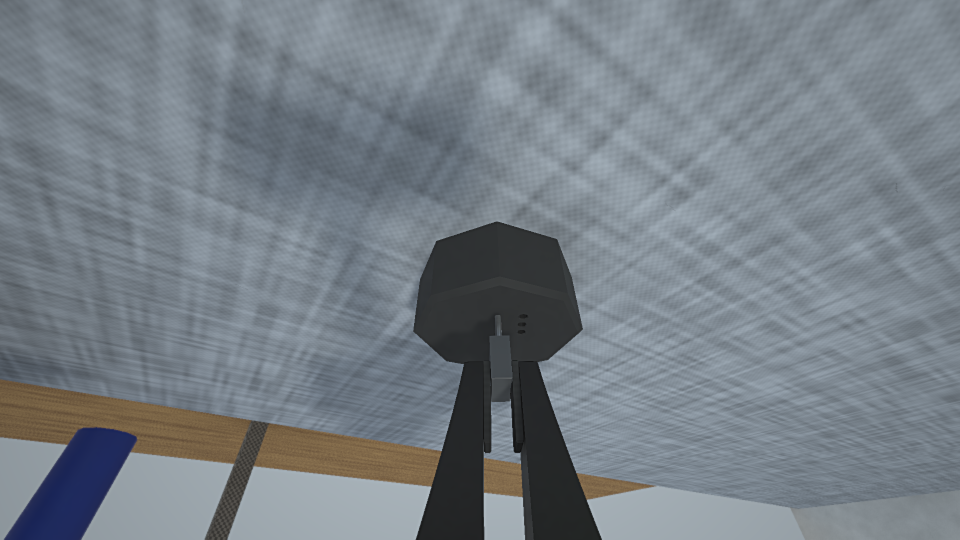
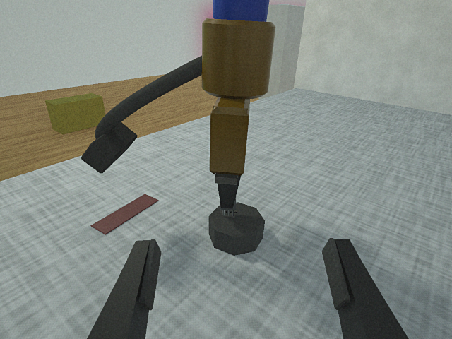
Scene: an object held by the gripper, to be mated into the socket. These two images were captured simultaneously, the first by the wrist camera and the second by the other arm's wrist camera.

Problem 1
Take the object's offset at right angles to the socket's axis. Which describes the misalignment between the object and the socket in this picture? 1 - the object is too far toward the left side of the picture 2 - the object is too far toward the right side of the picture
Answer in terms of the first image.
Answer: 1

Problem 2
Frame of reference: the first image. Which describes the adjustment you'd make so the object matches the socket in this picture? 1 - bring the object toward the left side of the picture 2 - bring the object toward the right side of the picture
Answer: 2

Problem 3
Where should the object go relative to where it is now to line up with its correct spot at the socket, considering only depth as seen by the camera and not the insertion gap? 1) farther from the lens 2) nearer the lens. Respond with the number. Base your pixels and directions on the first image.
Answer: 1

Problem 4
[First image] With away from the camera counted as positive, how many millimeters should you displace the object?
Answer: 3.6 mm
